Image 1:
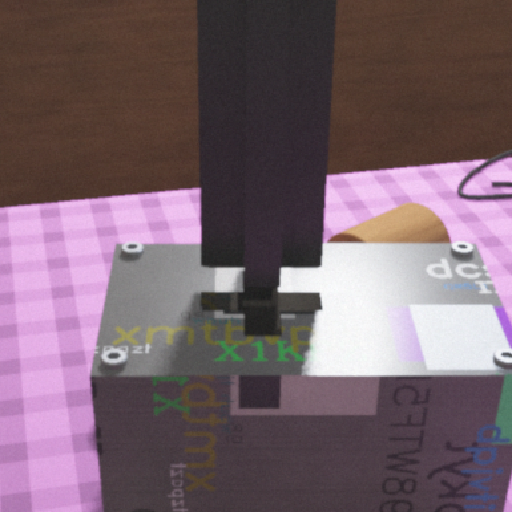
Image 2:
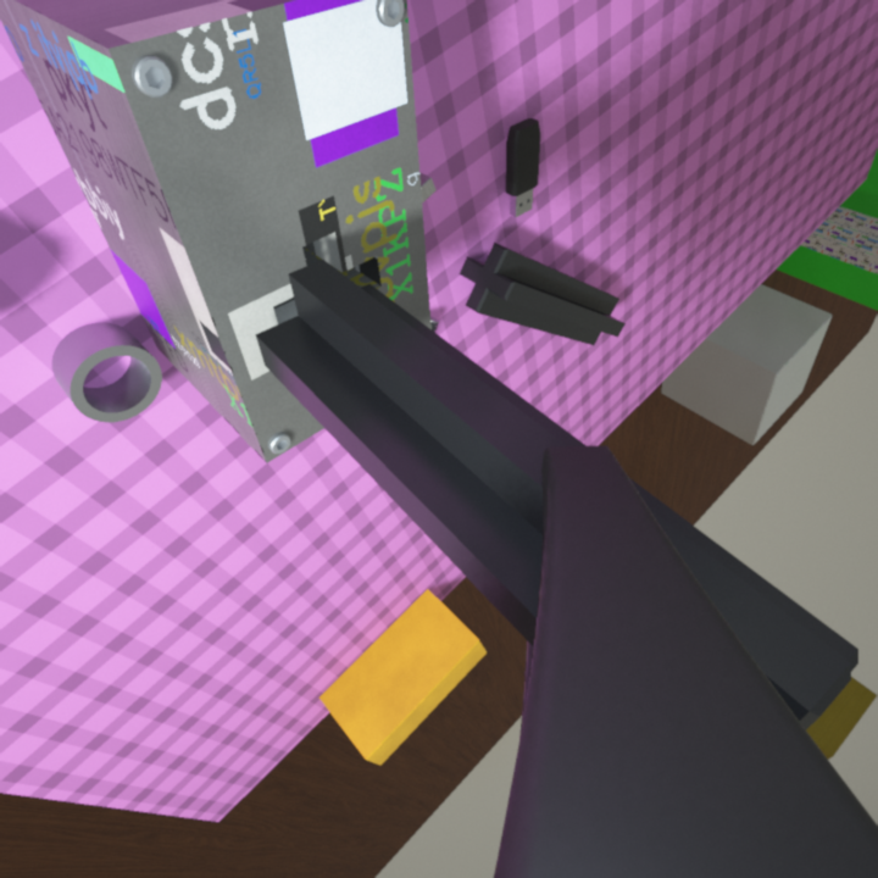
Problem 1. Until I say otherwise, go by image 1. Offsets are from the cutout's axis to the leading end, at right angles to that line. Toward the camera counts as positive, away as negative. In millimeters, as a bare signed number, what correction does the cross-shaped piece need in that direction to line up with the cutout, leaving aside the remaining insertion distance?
9.4

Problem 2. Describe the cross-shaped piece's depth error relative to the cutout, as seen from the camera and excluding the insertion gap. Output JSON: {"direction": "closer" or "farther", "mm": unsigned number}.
{"direction": "farther", "mm": 9.4}

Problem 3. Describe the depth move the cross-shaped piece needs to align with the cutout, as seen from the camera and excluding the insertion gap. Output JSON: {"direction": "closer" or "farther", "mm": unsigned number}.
{"direction": "closer", "mm": 9.4}

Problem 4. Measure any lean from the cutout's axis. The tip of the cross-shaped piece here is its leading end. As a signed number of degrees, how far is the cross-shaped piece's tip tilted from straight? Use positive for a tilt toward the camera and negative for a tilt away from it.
+3°

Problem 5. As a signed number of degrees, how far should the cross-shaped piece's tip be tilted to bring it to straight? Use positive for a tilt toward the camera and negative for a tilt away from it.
-3°

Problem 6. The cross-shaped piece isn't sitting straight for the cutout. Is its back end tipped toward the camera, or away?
Away
